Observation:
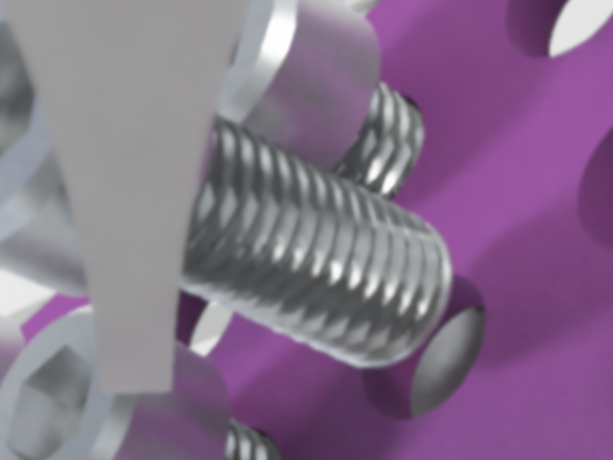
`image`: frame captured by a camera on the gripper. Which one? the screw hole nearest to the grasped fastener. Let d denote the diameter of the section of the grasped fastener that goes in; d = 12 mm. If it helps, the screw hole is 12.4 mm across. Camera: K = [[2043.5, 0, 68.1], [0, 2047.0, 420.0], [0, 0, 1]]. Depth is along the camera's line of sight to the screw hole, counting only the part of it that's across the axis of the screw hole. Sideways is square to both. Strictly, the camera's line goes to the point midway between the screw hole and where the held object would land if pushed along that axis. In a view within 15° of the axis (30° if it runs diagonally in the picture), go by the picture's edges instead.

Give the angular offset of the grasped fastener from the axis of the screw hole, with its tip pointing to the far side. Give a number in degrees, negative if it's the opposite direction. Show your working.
Tip at [391, 294]
30 mm back along its center line: [102, 155]
If it were straight, that would be at [88, 108]
The difference has a component of 30.7 px to the near side
At about 7.55 px/mm, that's 30.7 / 7.55 = 4.1 mm
Its tail end leans asin(4.1 / 30) = 8° that way, so its tip points to the far side
Answer: 8
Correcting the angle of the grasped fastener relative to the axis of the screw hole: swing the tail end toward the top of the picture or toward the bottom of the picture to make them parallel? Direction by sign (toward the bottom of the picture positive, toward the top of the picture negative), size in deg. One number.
-4
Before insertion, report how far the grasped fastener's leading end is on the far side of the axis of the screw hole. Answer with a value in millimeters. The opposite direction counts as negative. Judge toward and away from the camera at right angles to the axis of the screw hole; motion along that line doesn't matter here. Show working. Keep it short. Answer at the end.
Tip at [391, 294], screw hole at [422, 346]
Gap along the axis ≈ 7.6 mm
Pushed straight in, it lands at [458, 334]
Its miss has a component of 24.3 px to the near side
Scale that way ≈ 8.57 px/mm
Offset = 24.3 / 8.57 = 2.8 mm
Answer: -2.8
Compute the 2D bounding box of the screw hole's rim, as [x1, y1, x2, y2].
[363, 273, 485, 420]
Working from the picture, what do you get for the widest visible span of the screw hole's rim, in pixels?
160 px
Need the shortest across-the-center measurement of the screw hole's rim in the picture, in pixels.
104 px
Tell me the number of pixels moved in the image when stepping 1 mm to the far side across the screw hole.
8.4
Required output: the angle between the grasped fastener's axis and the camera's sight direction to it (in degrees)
43°
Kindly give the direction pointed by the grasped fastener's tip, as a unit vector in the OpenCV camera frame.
[0.73, 0.26, 0.64]
